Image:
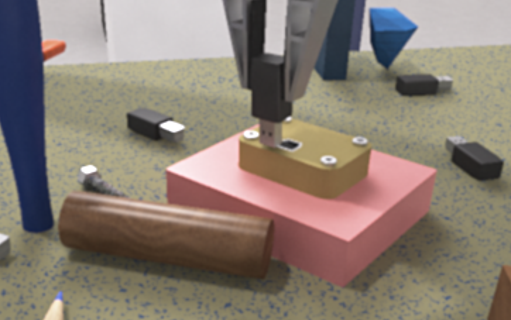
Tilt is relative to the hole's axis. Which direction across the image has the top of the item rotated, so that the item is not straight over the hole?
Left
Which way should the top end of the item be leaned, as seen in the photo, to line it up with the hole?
Right
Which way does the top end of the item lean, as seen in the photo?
Left
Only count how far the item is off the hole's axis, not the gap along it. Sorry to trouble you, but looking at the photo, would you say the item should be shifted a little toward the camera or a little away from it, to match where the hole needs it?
away
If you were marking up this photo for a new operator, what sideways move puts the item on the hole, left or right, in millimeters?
Right, 7.2 mm
